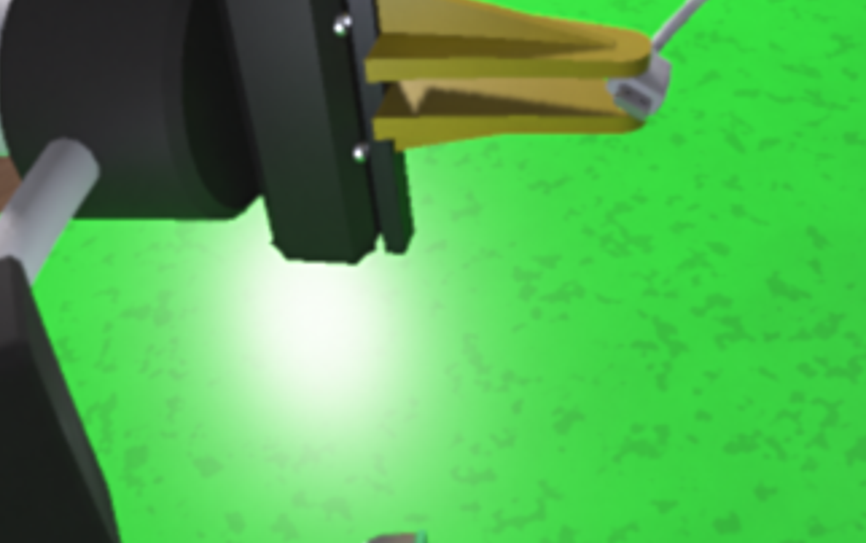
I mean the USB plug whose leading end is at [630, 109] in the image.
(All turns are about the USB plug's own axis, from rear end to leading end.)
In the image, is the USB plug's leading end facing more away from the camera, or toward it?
Toward

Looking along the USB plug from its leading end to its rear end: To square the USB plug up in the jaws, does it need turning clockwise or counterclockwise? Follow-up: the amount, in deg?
29° counterclockwise
